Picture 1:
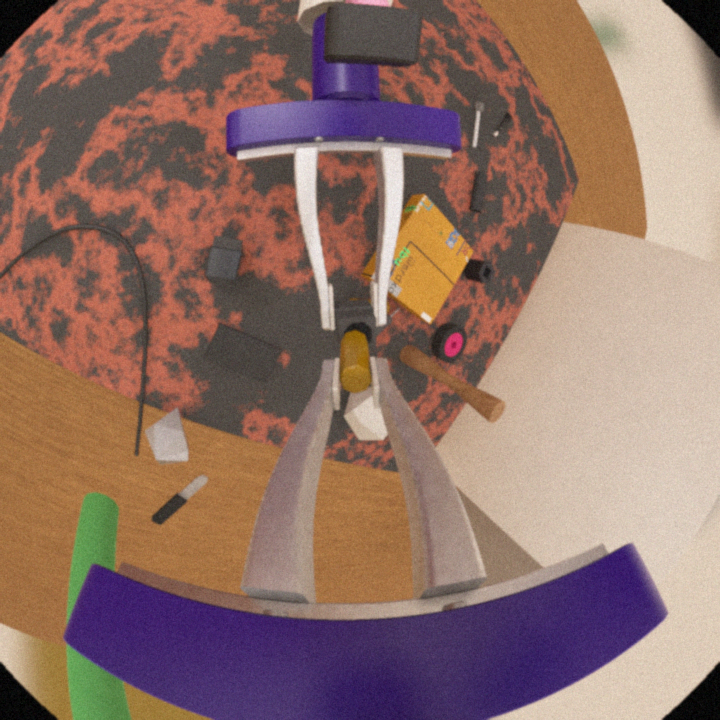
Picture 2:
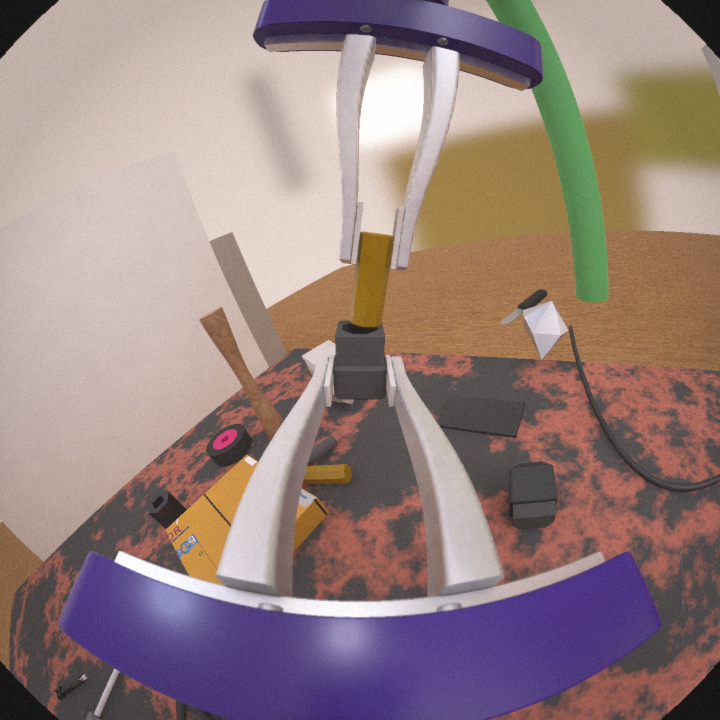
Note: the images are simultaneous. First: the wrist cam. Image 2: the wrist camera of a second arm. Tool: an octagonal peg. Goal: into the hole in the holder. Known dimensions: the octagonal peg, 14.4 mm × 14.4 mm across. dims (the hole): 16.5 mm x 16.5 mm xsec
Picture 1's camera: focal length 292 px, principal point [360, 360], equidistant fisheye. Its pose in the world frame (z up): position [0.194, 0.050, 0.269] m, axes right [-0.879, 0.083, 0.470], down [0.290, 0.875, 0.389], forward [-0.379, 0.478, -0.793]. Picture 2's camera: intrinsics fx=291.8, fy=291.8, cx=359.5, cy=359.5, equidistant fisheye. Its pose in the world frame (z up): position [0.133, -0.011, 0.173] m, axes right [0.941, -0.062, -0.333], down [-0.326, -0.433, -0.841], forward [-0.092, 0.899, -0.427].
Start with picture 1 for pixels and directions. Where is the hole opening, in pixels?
[358, 335]
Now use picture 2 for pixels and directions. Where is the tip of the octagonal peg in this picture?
[365, 323]
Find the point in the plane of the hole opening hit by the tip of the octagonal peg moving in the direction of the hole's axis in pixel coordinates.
[365, 325]
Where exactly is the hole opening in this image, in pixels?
[359, 327]
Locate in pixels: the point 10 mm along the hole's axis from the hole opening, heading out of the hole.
[359, 307]
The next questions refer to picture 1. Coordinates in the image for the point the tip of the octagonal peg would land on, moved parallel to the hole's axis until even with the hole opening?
[354, 341]
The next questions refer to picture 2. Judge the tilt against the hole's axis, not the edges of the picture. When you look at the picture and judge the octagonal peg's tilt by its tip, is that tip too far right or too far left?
The tip is too far left.
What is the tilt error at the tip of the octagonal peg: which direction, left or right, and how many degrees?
Left, 6.8°
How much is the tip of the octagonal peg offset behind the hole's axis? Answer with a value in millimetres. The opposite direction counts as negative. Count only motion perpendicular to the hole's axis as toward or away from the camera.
3.5
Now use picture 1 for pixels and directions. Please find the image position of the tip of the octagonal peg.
[354, 341]
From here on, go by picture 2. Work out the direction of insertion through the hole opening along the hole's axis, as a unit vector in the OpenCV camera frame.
[0.00, 0.90, 0.43]
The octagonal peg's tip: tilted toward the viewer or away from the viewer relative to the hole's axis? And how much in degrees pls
away, 0.4°
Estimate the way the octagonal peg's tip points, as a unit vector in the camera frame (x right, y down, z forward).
[-0.12, 0.89, 0.44]
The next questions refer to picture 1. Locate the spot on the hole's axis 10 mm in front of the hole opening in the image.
[360, 342]
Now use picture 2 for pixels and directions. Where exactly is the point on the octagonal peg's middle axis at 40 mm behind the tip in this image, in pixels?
[376, 239]
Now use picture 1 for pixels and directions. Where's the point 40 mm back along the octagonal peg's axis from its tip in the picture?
[355, 377]
